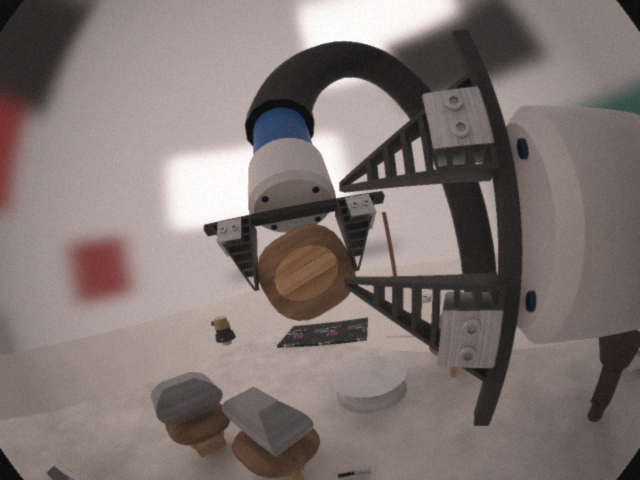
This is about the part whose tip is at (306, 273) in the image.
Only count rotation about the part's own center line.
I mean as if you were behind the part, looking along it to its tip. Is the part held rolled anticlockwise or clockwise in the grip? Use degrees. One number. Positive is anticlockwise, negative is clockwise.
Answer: -20
